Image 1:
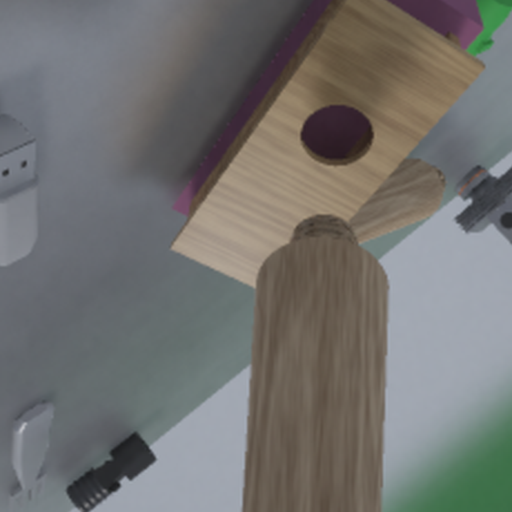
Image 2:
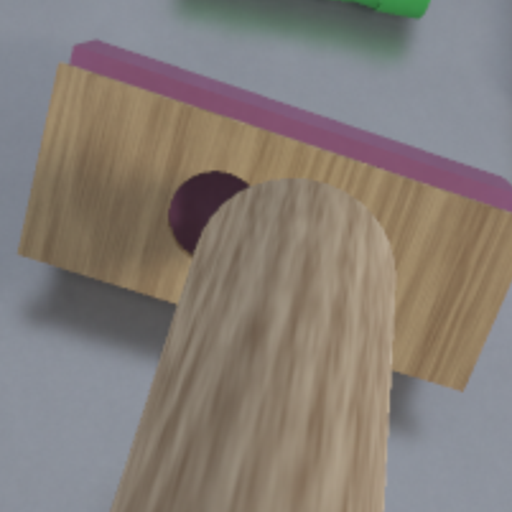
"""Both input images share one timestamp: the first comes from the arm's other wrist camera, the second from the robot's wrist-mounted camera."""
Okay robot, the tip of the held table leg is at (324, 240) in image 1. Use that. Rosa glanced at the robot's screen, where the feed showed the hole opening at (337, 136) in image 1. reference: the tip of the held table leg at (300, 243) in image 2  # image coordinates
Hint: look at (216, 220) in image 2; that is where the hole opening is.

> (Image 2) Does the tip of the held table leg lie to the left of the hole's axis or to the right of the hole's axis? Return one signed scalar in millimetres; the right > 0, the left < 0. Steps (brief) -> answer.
Tip at (300, 243), hole at (216, 220)
Gap along the axis ≈ 20.7 mm
Pushed straight in, it lands at (299, 214)
Its miss has a component of 82.8 px to the right
Scale that way ≈ 5.61 px/mm
Offset = 82.8 / 5.61 = 14.8 mm
So: +14.8

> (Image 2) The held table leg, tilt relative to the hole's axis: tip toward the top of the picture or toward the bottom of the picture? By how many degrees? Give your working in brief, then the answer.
Tip at (300, 243)
50 mm back along its center line: (275, 377)
If it were straight, that would be at (305, 358)
The difference has a component of 19.6 px toward the bottom of the picture
At about 8.54 px/mm, that's 19.6 / 8.54 = 2.3 mm
Its tail end leans asin(2.3 / 50) = 3° that way, so its tip points toward the top of the picture
So: 3° up
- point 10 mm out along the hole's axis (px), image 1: (337, 161)
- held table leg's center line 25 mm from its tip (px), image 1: (320, 314)
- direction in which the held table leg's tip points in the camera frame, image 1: [0.07, -0.63, 0.77]
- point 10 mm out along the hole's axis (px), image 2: (212, 233)
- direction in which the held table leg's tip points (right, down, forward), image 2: [0.07, -0.44, 0.90]
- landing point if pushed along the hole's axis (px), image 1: (324, 185)

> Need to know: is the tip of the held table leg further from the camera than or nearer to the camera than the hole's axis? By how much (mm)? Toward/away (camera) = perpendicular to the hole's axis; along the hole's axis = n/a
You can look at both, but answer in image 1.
14.5 mm further

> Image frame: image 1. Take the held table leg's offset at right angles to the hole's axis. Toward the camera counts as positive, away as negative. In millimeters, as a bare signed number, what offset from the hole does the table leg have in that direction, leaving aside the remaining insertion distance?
-14.5
